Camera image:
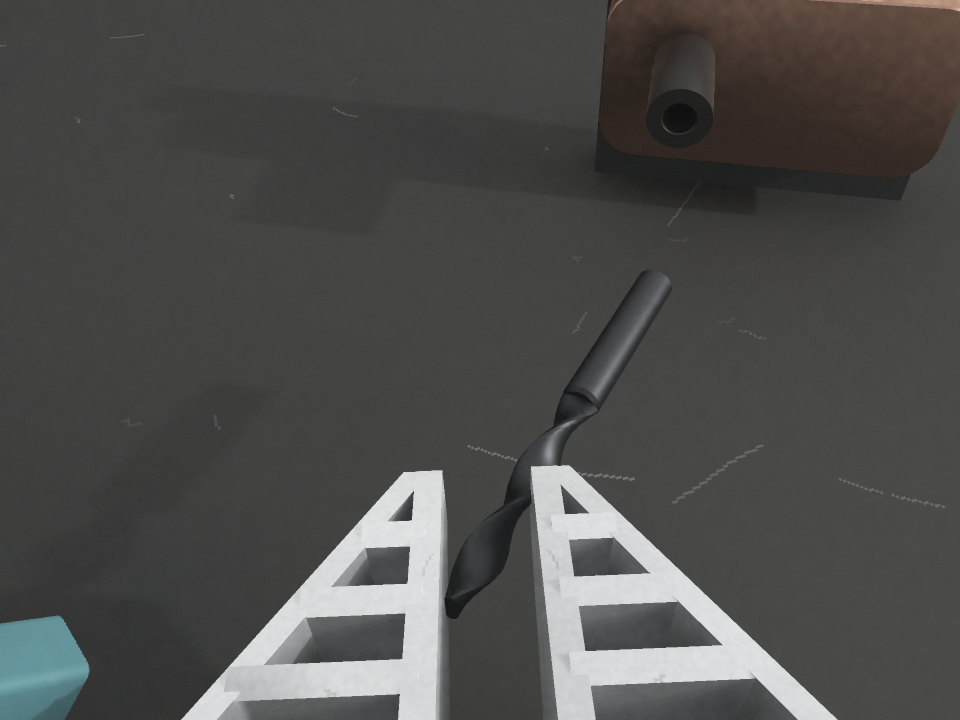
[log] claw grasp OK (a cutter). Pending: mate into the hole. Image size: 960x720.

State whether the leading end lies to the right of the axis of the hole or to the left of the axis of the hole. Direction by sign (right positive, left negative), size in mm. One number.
-1.4
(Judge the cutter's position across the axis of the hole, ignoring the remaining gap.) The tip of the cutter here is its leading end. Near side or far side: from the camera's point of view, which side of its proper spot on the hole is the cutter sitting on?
Far side
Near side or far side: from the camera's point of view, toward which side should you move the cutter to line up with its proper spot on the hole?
Near side
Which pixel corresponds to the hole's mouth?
(679, 119)
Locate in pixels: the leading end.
(656, 281)
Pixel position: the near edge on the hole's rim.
(680, 104)
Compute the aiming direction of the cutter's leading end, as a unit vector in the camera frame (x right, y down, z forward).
[0.49, -0.65, 0.58]
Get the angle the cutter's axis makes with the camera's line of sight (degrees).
44°
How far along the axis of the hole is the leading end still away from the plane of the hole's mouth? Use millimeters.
45.6 mm
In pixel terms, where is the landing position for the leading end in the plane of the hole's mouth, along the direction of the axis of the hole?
(670, 131)
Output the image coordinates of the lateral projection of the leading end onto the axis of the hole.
(666, 268)
